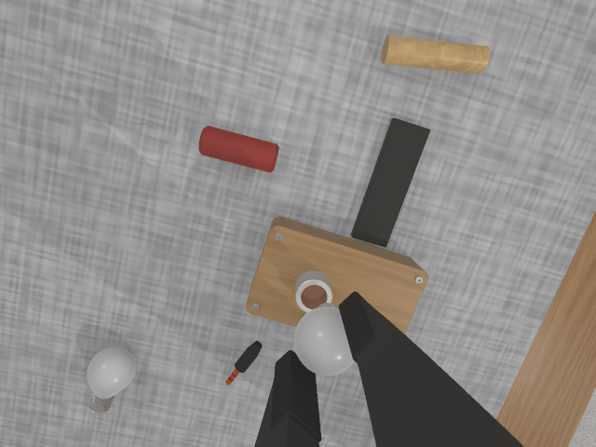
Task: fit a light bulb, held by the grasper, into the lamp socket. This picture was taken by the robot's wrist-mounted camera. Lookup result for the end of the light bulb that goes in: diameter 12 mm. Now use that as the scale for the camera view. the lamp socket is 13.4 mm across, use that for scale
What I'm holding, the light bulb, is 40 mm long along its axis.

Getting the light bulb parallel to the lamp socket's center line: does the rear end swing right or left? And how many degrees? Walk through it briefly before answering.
Leading end at (327, 314)
30 mm back along its center line: (326, 343)
If it were straight, that would be at (334, 350)
The difference has a component of 6.8 px left
At about 2.56 px/mm, that's 6.8 / 2.56 = 2.7 mm
Its rear end leans asin(2.7 / 30) = 5° that way, so its leading end points right
Final answer: Right, 5°
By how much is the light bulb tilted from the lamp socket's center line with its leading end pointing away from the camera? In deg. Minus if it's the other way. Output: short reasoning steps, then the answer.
If it were straight, the light bulb would be seen about 28° from end-on
It's seen about 22° from end-on
Its rear end leans 28 - 22 = 6° toward the camera, so its leading end points away from the camera
Final answer: +6
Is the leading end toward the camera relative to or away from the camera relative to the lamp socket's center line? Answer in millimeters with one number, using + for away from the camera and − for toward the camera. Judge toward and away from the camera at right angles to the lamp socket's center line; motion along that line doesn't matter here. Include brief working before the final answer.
Leading end at (327, 314), lamp socket at (314, 297)
Gap along the axis ≈ 12.0 mm
Pushed straight in, it lands at (324, 302)
Its miss has a component of 7.4 px away from the camera
Scale that way ≈ 1.83 px/mm
Offset = 7.4 / 1.83 = 4.0 mm
Final answer: +4.0
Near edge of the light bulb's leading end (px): (325, 302)
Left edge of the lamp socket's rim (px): (301, 299)
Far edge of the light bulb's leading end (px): (329, 325)
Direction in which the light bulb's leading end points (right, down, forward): [0.09, -0.13, 0.99]
